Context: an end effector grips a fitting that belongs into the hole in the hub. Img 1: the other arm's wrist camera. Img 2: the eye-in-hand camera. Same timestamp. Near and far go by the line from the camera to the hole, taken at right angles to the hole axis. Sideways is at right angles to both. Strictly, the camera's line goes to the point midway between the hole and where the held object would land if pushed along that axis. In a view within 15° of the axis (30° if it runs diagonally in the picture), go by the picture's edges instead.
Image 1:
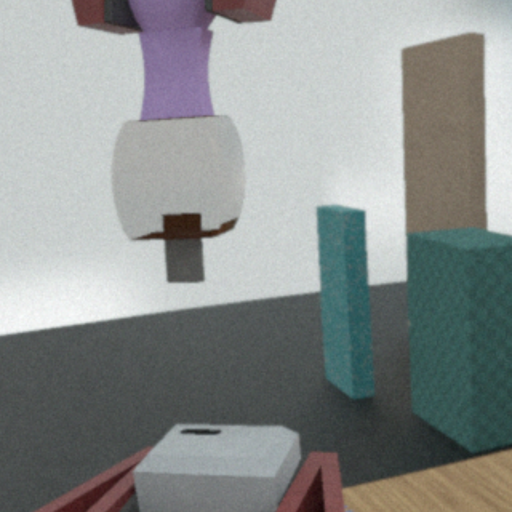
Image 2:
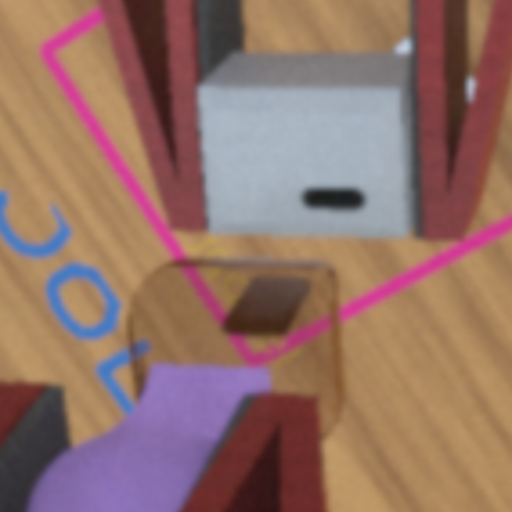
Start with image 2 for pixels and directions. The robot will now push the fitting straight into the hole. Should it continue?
Yes. It's lined up and straight, so push it straight in.
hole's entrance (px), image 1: (200, 431)
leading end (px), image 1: (185, 282)
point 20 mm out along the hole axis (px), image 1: (187, 302)
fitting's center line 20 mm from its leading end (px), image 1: (178, 143)
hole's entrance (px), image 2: (333, 198)
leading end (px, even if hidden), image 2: (281, 284)
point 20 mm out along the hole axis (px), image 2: (288, 271)
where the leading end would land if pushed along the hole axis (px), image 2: (333, 198)
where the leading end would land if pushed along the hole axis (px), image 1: (200, 431)

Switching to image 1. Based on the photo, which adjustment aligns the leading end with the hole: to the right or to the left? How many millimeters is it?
0.0 mm

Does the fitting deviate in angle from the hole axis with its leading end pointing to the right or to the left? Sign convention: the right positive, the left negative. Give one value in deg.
0
